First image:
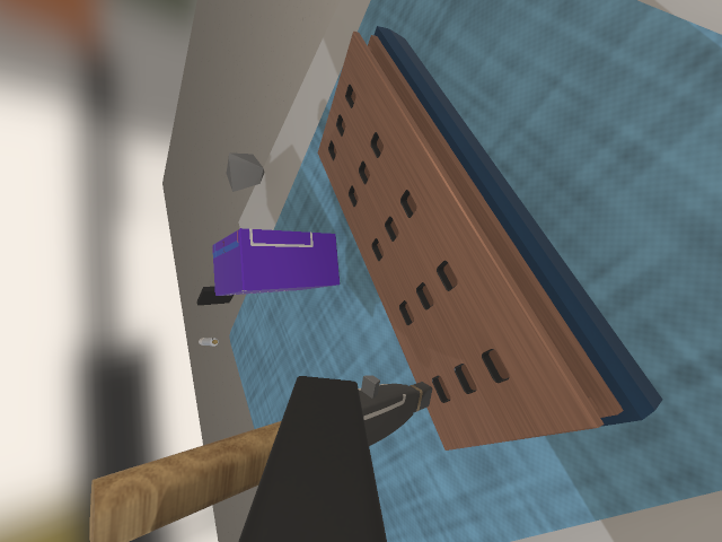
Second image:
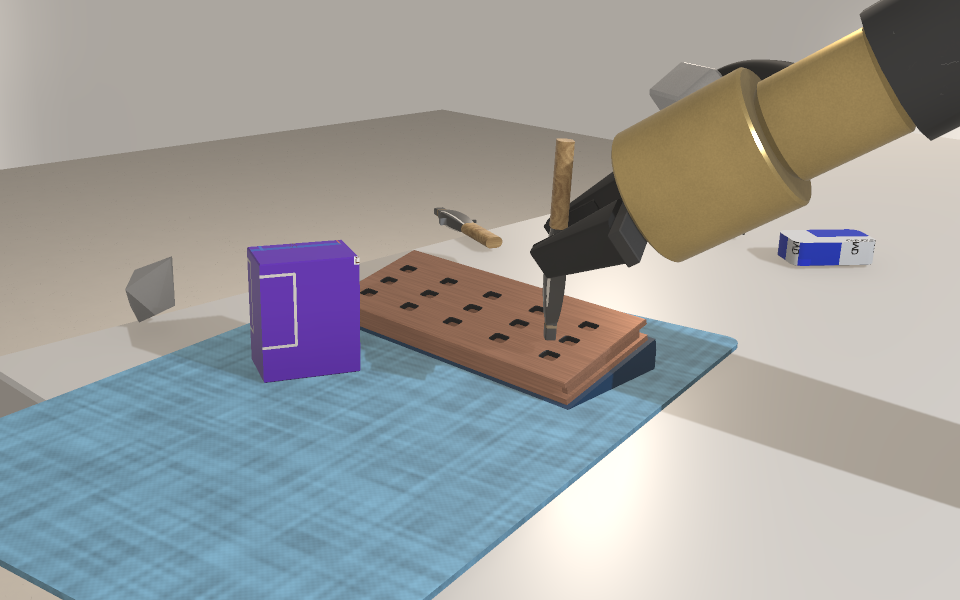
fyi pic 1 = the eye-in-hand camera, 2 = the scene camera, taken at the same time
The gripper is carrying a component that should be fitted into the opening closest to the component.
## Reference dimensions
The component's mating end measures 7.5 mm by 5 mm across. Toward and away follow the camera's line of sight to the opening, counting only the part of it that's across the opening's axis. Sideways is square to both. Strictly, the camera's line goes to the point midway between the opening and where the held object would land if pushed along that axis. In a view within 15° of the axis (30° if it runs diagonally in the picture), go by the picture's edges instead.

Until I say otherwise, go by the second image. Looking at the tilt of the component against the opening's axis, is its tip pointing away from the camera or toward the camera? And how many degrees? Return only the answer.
Toward, 14°
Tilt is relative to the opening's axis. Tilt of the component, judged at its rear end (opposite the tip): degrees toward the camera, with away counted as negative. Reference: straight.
-14°
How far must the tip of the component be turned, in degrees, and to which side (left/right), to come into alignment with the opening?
11 degrees, right
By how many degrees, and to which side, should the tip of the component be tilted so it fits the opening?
11° to the right
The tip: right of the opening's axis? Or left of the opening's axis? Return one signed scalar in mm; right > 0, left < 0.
+0.9
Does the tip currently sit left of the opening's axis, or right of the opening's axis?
Right
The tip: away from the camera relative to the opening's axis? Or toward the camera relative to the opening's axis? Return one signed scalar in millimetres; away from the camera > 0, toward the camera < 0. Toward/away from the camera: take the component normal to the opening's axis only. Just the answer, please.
+1.7
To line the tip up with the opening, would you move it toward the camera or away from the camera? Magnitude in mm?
Toward, 1.7 mm
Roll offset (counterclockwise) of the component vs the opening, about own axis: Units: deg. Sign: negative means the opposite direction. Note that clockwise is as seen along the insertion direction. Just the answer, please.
-44
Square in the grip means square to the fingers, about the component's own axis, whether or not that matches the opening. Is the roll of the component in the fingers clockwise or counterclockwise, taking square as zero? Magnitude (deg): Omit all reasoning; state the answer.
Counterclockwise, 20°
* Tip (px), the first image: (425,393)
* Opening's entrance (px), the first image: (441,389)
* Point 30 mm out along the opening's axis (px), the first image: (369,418)
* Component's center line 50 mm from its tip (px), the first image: (299,440)
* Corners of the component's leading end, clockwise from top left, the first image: (421,380), (433,387), (429,407), (417,400)
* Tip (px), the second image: (549,338)
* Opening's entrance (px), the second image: (549,355)
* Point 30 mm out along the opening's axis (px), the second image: (542,297)
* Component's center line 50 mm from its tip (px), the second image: (558,229)
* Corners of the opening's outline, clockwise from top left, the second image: (538,355), (546,349), (560,354), (552,361)
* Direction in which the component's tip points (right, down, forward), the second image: [-0.06, 0.96, 0.27]
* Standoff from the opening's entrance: 8.1 mm
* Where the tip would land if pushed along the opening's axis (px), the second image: (551,353)
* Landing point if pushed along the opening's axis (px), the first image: (443,386)
